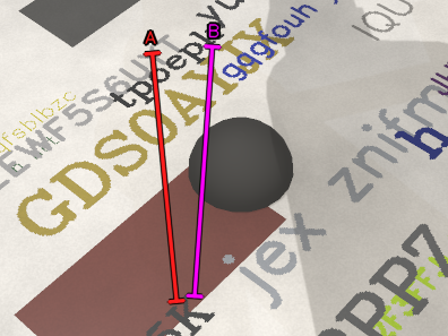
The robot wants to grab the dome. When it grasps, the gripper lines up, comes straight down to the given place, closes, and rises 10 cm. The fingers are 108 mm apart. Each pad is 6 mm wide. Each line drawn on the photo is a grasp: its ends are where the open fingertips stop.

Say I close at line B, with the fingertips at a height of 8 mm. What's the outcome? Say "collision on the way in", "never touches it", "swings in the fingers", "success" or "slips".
slips
